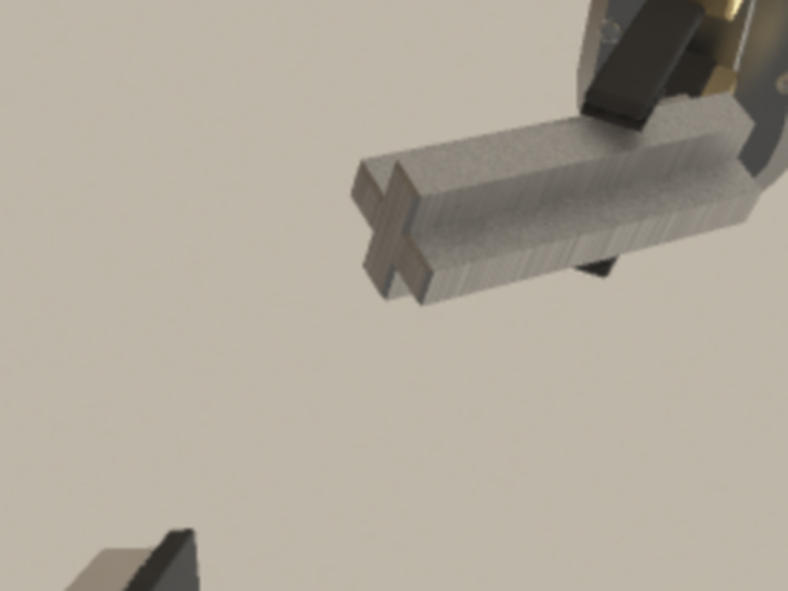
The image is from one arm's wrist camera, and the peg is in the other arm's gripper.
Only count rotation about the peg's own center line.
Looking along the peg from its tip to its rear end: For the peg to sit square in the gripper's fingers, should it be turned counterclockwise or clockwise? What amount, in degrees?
Counterclockwise, 14°

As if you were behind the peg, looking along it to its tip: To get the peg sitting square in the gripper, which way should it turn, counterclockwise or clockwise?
Clockwise

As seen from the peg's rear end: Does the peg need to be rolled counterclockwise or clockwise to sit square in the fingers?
Clockwise

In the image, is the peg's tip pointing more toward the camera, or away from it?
Toward
